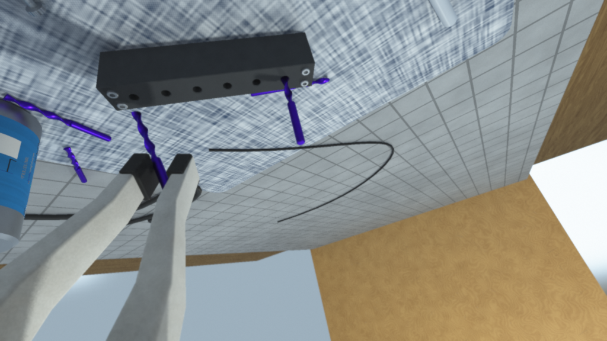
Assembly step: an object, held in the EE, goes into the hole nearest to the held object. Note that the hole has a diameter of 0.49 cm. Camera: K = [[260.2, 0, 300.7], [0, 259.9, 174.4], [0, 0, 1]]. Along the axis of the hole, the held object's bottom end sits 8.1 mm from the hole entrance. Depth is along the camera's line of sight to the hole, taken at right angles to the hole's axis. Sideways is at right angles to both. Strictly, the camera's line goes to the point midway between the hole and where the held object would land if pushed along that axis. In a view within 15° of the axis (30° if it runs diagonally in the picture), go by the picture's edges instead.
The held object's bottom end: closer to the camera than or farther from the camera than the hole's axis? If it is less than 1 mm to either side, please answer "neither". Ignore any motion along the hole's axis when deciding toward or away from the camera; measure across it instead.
farther

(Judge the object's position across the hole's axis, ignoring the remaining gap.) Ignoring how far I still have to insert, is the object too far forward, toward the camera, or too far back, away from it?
It's too far back.

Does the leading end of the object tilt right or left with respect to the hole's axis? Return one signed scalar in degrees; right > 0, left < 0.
-16

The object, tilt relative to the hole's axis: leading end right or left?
left

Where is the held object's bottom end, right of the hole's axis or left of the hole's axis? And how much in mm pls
right, 1.3 mm
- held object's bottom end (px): [136, 112]
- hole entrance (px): [133, 97]
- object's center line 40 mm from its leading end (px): [159, 169]
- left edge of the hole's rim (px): [128, 96]
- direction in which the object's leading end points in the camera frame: [-0.51, -0.79, 0.33]
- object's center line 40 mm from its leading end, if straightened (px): [133, 177]
